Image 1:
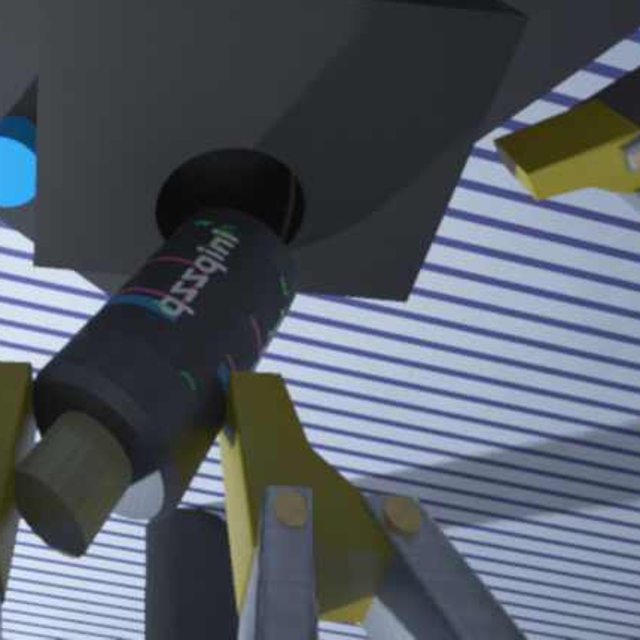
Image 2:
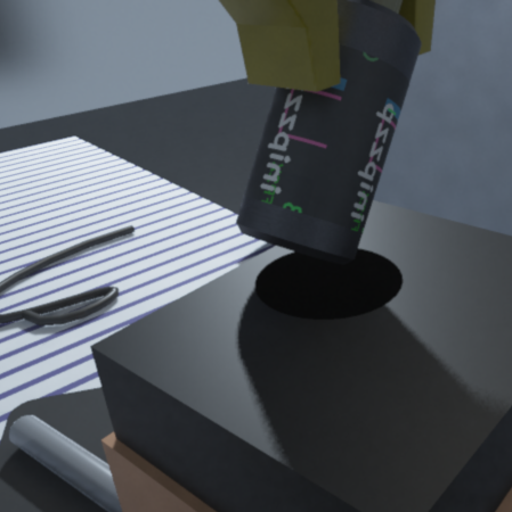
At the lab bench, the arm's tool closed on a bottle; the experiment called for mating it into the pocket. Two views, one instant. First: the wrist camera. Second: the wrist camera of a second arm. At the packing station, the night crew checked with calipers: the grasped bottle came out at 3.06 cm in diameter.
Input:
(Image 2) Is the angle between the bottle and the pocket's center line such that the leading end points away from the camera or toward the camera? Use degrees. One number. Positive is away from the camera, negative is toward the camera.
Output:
-25
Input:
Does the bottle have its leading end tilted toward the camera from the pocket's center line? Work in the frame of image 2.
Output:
yes
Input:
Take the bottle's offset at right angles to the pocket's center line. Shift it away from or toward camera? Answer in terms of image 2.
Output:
Toward
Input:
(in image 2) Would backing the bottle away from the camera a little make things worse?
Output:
Yes
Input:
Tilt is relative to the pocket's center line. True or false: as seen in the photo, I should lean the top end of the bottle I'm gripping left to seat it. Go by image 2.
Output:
True
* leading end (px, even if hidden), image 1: [238, 260]
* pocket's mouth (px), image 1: [229, 212]
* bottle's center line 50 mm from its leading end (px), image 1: [121, 414]
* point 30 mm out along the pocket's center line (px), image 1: [247, 305]
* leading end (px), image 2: [293, 248]
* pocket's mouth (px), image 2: [328, 279]
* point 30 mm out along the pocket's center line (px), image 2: [323, 163]
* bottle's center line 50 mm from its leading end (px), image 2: [353, 52]
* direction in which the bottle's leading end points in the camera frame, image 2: [-0.30, 0.95, 0.06]
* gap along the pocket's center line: 7.2 mm
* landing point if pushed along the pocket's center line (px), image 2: [295, 273]
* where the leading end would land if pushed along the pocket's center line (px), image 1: [234, 240]
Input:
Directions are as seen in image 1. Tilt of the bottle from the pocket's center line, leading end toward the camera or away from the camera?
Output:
away
